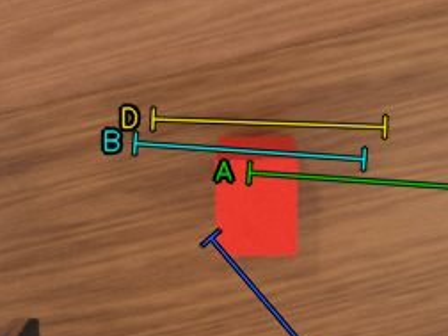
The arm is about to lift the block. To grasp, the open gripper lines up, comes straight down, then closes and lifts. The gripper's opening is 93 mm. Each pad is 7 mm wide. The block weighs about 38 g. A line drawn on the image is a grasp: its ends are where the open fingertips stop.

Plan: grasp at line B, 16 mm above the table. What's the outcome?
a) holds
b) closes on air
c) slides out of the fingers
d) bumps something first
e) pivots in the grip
a
